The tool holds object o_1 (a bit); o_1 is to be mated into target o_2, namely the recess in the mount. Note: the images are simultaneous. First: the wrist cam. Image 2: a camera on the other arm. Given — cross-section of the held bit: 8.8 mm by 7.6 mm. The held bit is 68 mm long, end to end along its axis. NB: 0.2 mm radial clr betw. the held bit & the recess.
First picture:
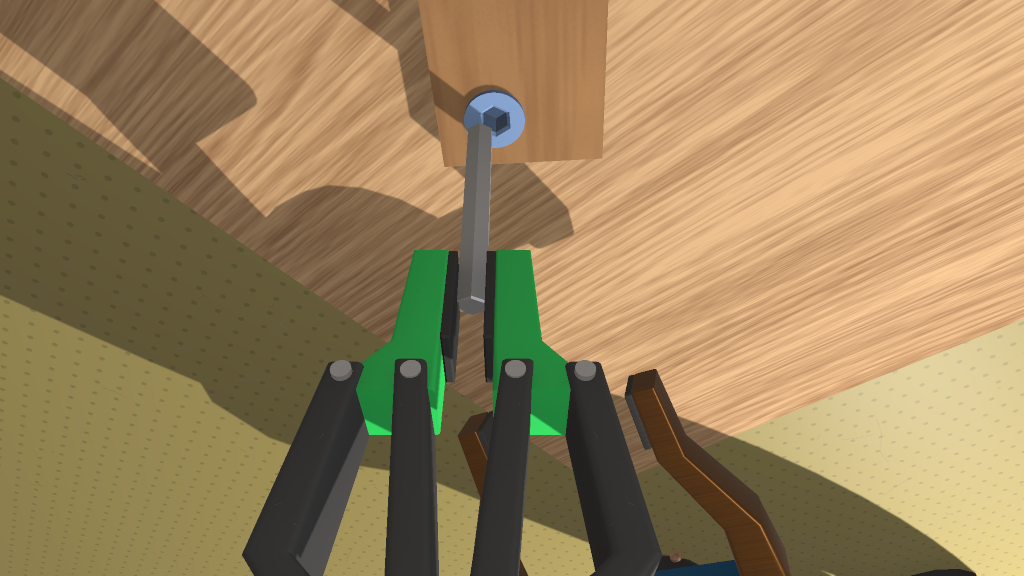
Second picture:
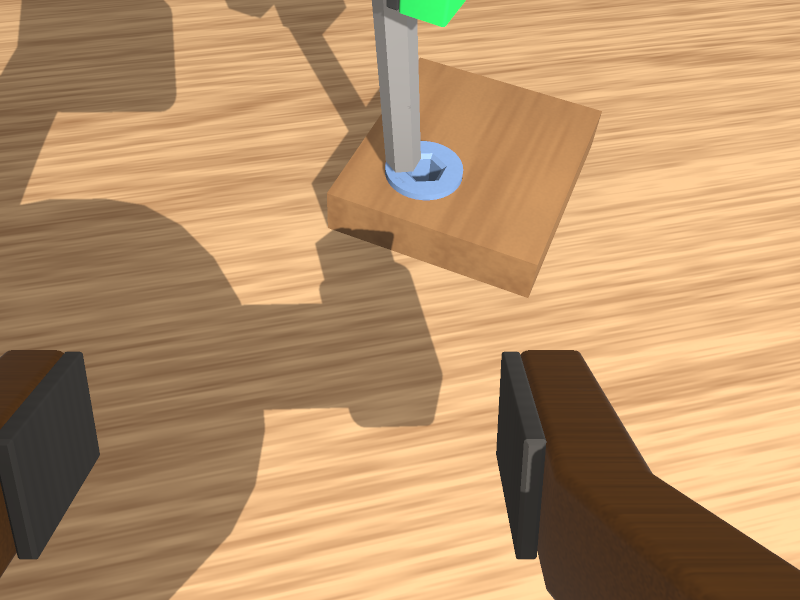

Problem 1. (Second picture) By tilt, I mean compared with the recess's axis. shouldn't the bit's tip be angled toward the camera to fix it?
yes
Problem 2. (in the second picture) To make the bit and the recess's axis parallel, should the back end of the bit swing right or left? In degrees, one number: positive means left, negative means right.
-4
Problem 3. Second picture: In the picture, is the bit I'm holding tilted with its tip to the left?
No
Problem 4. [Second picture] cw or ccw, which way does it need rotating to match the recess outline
ccw
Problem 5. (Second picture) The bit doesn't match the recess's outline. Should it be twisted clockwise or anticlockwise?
anticlockwise
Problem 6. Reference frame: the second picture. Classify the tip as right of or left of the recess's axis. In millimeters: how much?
left, 5.3 mm
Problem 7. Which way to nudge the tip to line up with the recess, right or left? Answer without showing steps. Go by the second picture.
right
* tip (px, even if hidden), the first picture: [480, 132]
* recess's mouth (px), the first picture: [494, 121]
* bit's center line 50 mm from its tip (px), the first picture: [474, 252]
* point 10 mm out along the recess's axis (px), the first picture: [493, 136]
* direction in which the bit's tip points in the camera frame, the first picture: [0.00, -0.81, 0.59]
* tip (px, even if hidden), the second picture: [403, 161]
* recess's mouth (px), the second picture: [424, 167]
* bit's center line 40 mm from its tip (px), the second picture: [396, 40]
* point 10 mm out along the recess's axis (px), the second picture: [427, 136]
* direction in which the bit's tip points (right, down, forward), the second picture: [0.04, 0.47, 0.88]
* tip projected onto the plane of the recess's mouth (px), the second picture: [402, 167]
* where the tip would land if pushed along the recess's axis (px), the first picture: [480, 129]
